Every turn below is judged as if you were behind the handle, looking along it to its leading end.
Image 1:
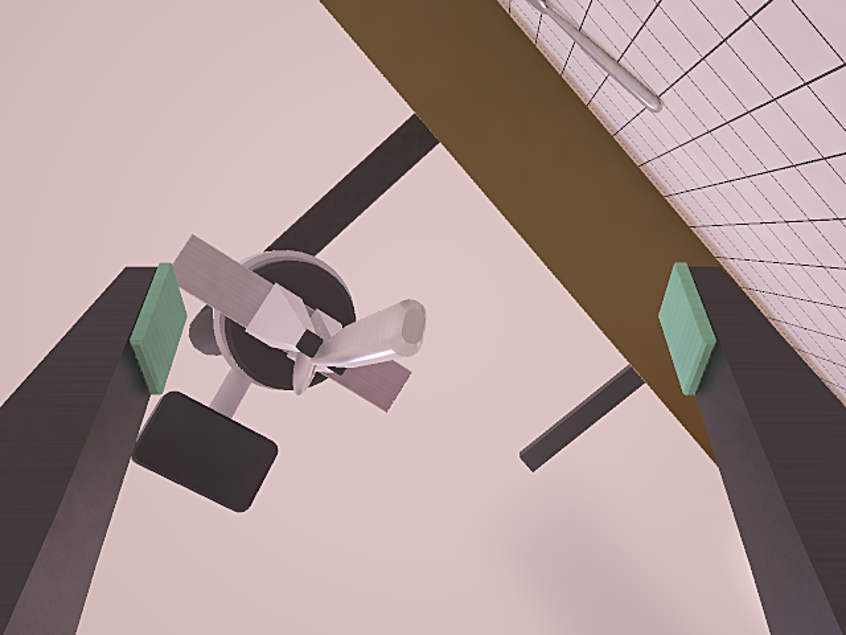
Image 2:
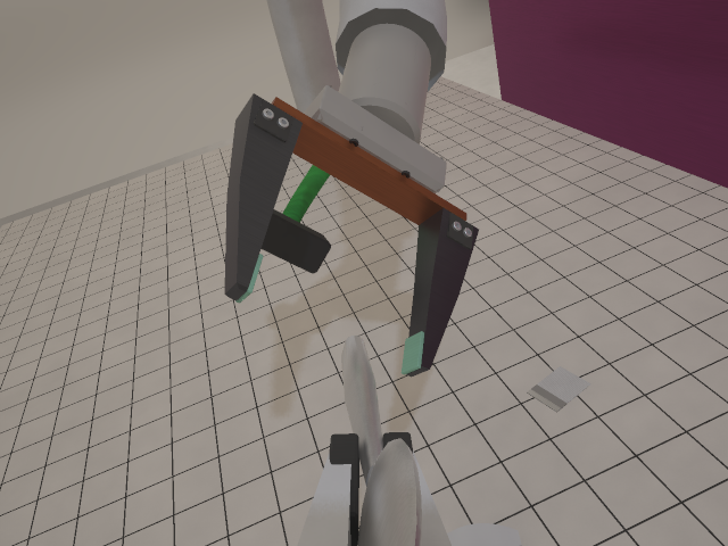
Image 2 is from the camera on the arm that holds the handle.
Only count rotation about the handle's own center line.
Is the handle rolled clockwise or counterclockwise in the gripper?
clockwise
